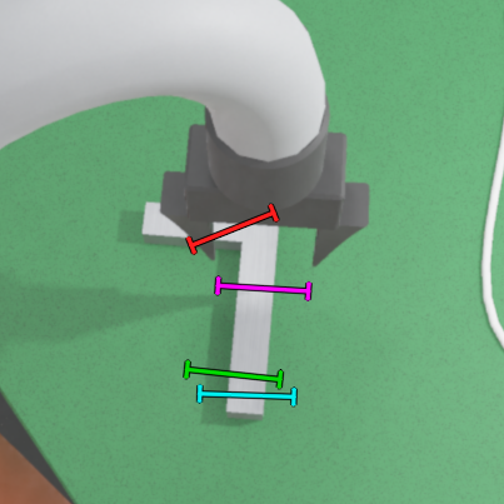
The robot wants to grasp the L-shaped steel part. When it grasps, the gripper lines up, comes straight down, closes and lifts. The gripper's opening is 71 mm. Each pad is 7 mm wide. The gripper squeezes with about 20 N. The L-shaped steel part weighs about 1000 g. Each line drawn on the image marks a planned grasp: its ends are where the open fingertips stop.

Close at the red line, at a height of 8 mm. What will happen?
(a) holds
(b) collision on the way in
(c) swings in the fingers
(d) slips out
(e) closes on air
b
